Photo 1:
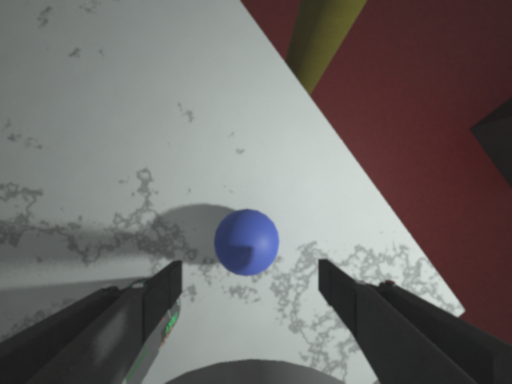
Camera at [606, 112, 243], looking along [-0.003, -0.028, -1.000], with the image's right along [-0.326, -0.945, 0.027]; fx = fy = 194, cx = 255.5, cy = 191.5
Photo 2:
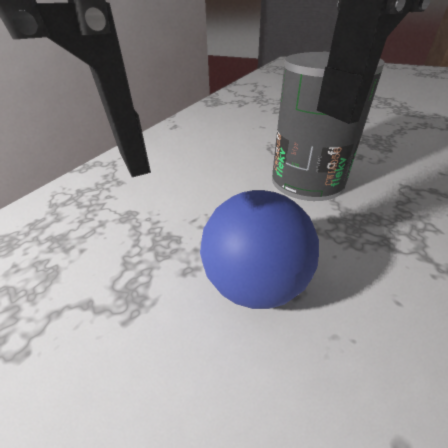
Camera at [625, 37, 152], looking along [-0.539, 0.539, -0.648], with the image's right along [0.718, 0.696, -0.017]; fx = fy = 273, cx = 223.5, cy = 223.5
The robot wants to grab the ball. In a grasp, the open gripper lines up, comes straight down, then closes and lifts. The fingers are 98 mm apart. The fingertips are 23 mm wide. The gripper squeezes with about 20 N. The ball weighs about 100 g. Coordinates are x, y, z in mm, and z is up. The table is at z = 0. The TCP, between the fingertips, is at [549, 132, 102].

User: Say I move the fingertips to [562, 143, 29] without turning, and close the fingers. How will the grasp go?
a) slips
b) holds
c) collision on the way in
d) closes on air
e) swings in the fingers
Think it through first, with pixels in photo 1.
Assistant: Open fingertips: [192, 240] and [281, 239]
Their height above the table: 29 mm
Way in: clear.
The fingers overlap it by 40 mm from their tips.
Width at the pads: 69 mm
Once gripped, the pads press on it head-on.
Weight: about 100 g
Center of mass: [246, 240], 0 mm horizontally from the middle of where it's gripped
The pads can hold that.
Answer: b

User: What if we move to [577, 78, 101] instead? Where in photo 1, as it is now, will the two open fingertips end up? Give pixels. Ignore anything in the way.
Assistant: [240, 215] and [372, 214]

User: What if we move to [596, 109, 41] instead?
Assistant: [209, 200] and [303, 200]
